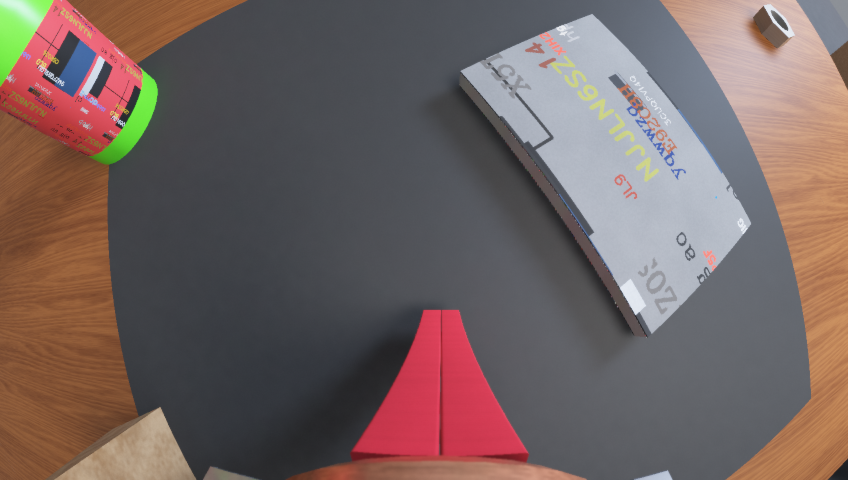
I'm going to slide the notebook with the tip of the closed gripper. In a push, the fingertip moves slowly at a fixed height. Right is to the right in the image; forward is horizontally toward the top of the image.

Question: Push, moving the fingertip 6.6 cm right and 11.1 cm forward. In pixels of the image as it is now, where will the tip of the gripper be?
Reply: [579, 62]

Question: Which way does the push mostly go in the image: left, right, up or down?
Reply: up

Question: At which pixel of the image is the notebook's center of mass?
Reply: [623, 151]

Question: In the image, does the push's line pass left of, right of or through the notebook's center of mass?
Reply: Left of it

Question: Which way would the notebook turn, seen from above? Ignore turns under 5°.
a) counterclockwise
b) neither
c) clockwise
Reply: c

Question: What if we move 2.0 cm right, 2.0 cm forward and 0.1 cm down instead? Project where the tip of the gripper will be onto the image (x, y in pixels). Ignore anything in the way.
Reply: [497, 262]
